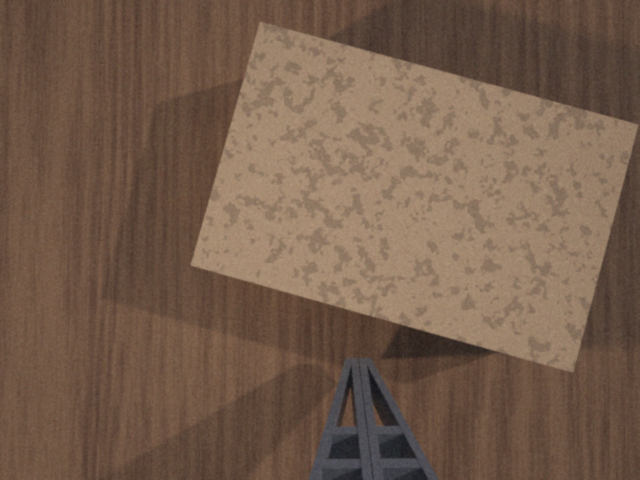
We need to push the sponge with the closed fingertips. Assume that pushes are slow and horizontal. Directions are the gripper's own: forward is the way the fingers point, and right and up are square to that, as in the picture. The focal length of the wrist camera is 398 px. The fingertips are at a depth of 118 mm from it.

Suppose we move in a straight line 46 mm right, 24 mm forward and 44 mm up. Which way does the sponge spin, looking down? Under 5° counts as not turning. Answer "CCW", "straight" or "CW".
CCW
